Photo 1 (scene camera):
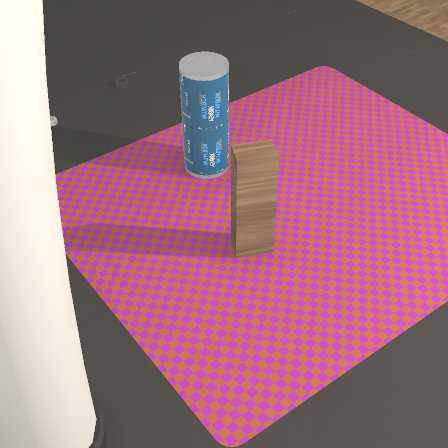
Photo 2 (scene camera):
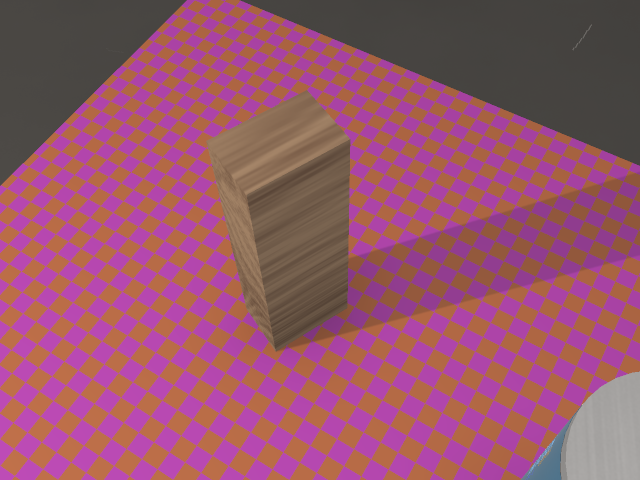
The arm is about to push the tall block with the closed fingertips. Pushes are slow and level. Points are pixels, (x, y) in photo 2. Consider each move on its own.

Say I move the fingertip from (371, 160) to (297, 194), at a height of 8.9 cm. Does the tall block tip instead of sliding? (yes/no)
yes

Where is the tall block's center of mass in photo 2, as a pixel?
(289, 239)

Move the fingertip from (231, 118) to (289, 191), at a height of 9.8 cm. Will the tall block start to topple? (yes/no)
yes
